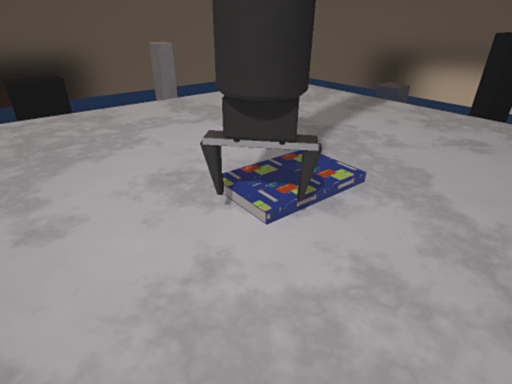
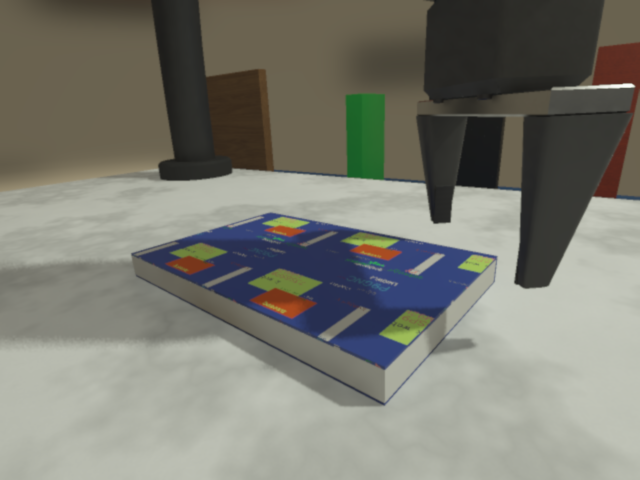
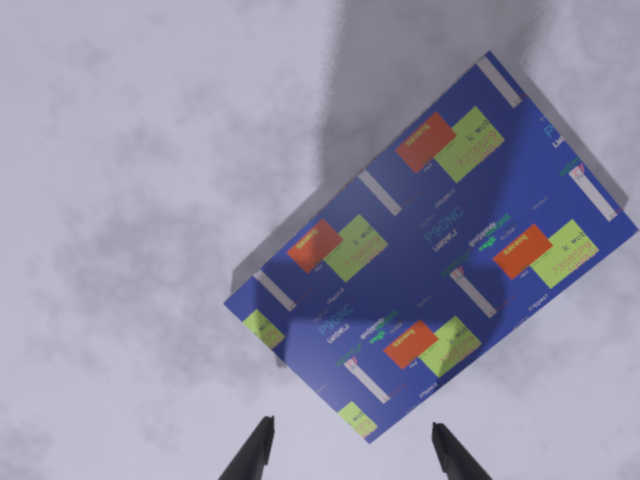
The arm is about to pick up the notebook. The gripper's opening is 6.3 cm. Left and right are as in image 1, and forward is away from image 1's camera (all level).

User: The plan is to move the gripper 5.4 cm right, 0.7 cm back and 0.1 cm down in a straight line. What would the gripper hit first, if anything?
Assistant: Nothing
